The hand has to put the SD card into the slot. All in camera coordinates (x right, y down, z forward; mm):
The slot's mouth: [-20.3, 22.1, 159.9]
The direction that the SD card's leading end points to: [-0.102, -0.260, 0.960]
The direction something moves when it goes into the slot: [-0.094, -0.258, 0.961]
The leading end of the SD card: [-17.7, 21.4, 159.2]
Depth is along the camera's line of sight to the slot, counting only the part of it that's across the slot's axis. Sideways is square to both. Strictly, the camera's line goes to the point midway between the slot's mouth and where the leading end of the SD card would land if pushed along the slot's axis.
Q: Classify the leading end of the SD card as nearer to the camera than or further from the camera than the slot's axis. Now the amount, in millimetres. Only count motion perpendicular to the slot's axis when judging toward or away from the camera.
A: nearer, 1.1 mm
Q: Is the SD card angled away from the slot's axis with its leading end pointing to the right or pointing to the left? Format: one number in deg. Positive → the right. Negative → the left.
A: -0.4
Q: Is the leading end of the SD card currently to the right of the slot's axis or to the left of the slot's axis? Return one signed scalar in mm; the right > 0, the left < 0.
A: 2.5
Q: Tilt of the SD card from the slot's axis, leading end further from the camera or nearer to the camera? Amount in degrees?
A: nearer, 0.1°
